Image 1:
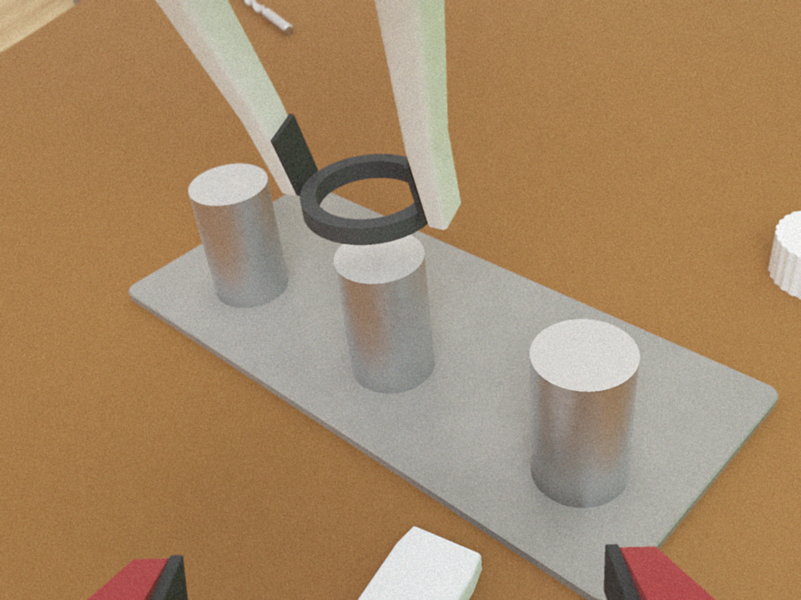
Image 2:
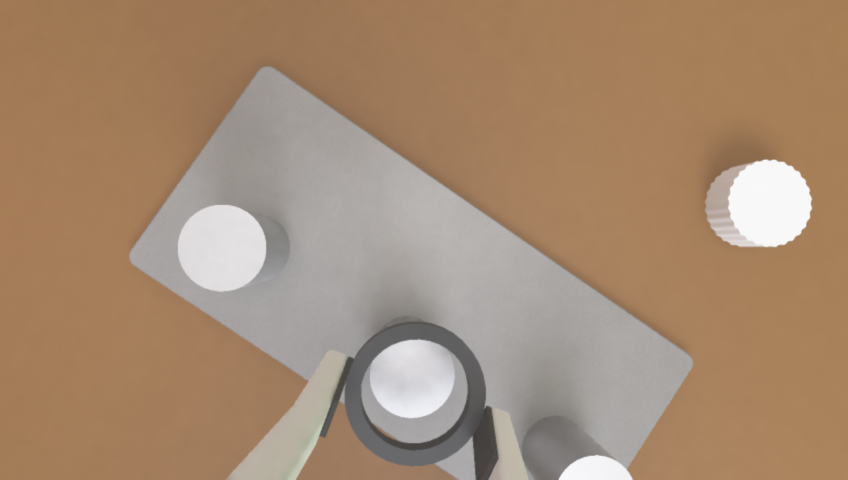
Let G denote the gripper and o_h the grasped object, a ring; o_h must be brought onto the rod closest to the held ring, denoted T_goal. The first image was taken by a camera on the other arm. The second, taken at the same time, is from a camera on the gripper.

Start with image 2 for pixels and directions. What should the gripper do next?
It's lined up and straight, so push it straight on.
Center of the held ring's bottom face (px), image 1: (371, 206)
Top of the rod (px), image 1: (378, 255)
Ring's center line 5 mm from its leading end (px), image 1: (369, 189)
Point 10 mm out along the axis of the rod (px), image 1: (374, 225)
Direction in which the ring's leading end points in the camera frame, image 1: [0.09, 0.78, 0.62]
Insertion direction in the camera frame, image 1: [0.09, 0.78, 0.62]
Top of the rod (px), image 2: (412, 375)
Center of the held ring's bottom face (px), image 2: (414, 389)
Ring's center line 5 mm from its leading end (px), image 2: (415, 394)
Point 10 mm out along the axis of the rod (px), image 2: (414, 383)
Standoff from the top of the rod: 16.0 mm
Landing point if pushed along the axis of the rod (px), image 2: (411, 375)
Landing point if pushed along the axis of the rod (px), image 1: (378, 256)
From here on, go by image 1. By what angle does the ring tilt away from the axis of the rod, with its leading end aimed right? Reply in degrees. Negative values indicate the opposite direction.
0
